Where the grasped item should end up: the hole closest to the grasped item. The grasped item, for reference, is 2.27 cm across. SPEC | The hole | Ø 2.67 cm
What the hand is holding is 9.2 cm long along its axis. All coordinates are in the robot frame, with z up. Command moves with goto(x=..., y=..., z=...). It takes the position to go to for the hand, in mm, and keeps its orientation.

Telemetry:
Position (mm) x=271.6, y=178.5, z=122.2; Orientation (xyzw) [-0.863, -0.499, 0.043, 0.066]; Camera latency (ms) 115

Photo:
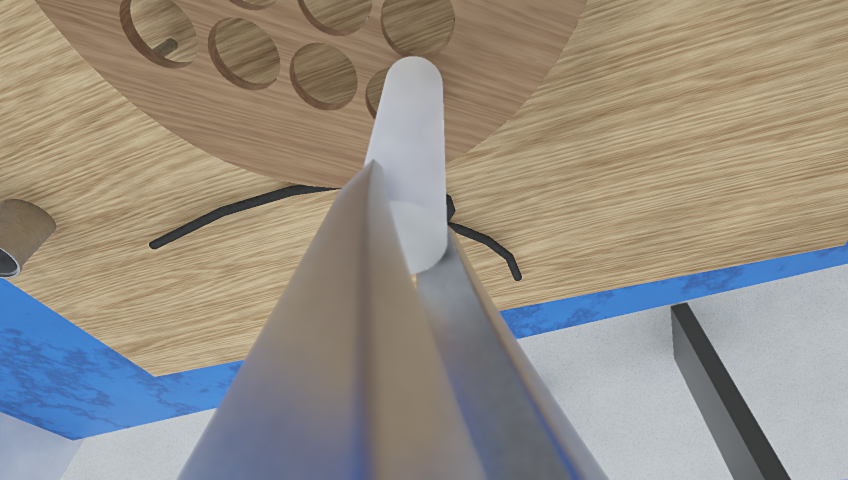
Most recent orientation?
[-0.863, -0.499, 0.043, 0.066]

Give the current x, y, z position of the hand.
x=271.6, y=178.5, z=122.2
